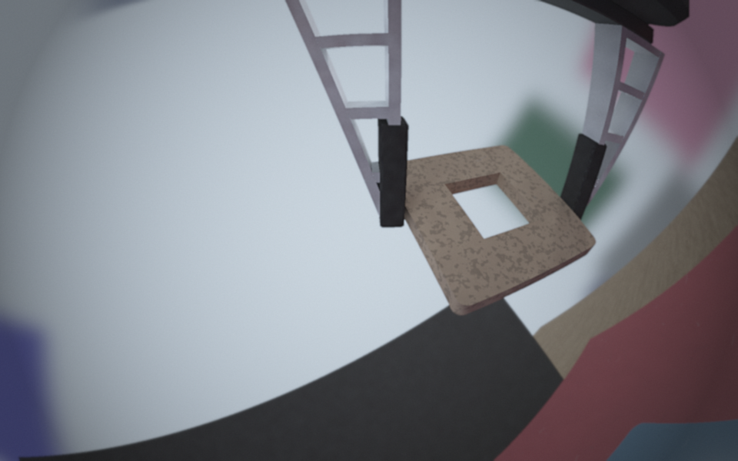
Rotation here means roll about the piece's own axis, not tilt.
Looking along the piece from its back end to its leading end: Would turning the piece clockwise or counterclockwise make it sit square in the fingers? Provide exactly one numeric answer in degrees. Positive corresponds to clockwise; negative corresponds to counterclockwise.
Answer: 15
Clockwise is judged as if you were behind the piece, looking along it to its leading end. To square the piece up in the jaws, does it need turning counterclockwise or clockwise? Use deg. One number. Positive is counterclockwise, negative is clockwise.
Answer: -15
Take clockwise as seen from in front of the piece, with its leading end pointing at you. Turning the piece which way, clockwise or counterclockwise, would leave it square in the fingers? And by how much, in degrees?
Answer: Counterclockwise, 15 degrees
